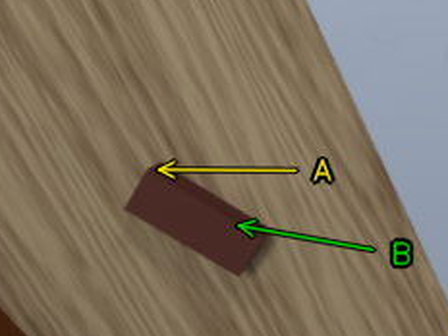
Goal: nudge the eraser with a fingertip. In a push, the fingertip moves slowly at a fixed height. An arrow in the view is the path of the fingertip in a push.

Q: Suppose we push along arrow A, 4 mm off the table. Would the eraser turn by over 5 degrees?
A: Yes.
